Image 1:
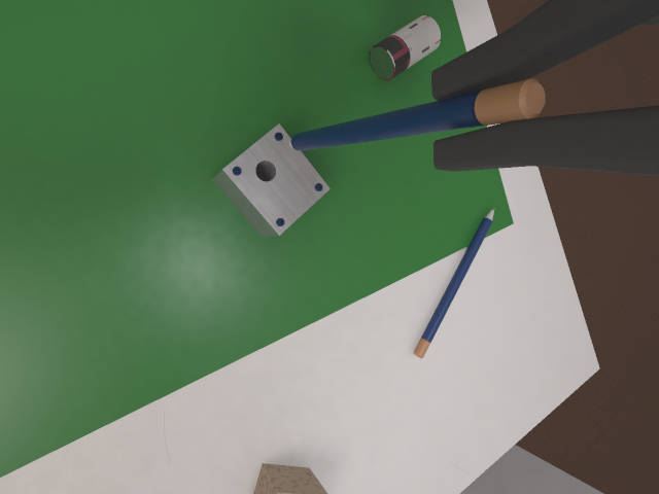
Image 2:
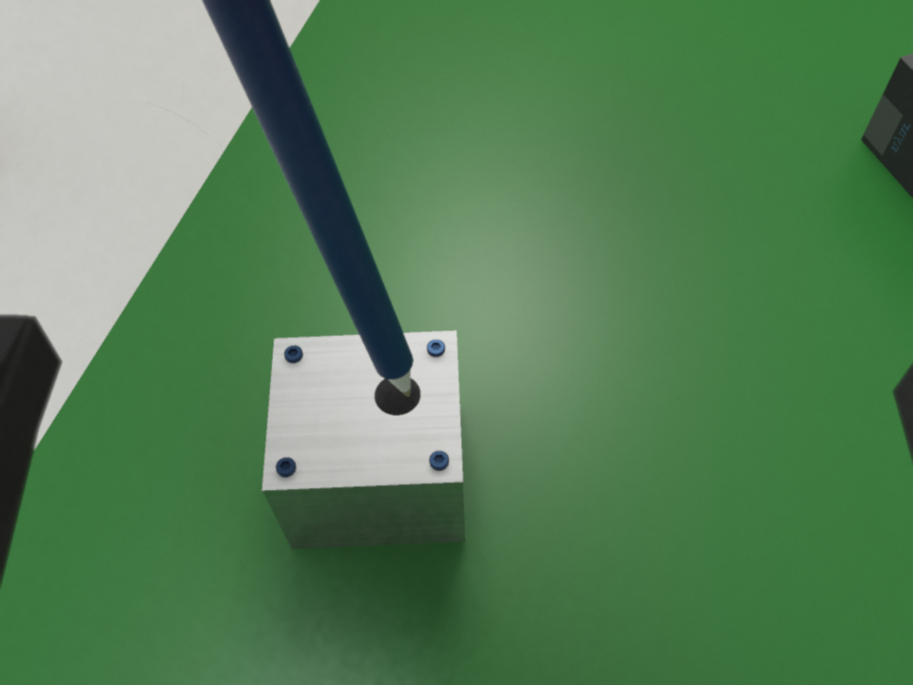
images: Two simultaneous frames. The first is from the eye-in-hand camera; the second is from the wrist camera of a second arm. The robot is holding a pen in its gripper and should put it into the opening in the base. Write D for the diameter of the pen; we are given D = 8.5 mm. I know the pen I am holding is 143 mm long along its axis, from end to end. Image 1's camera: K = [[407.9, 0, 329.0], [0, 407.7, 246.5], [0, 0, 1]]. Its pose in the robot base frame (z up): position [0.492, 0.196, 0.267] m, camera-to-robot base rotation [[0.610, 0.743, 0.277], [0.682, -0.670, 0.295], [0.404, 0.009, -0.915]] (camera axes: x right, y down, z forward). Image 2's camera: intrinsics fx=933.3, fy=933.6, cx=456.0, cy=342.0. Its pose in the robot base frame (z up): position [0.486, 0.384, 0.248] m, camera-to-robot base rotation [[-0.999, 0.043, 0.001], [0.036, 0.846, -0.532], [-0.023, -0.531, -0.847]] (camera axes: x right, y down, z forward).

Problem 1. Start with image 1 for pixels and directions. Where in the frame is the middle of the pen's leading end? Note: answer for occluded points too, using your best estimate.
[288, 144]
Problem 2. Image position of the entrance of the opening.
[266, 171]
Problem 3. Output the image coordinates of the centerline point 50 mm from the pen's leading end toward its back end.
[333, 135]
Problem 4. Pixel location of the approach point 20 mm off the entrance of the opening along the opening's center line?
[276, 165]
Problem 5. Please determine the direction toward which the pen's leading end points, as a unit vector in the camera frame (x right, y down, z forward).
[-0.46, -0.15, 0.87]
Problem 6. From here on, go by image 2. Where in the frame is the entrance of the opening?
[397, 394]
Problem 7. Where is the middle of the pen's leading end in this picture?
[408, 394]
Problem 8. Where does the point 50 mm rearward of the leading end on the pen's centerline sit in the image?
[347, 256]
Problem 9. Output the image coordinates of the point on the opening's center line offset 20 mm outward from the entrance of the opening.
[391, 353]
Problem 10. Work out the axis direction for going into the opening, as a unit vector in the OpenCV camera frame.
[0.02, 0.53, 0.85]
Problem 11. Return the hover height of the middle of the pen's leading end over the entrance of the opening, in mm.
21.7 mm
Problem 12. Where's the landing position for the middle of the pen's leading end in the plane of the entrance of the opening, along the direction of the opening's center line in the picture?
[414, 437]
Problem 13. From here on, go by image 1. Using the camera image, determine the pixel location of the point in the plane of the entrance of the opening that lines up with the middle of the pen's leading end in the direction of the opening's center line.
[276, 152]
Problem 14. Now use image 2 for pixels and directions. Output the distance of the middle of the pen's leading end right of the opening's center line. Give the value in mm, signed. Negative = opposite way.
2.5
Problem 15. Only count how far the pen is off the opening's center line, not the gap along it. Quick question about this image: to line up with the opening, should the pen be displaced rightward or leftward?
It should be displaced leftward.
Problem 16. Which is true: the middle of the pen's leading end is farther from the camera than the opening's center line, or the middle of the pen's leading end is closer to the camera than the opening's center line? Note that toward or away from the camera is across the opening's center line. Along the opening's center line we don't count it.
Closer
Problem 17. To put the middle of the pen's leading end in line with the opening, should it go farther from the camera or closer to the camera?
Farther
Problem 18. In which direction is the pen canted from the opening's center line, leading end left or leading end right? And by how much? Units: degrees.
Right, 8°
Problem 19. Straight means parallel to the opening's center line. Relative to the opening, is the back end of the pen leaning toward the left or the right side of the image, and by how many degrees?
Toward the left side, 8 degrees
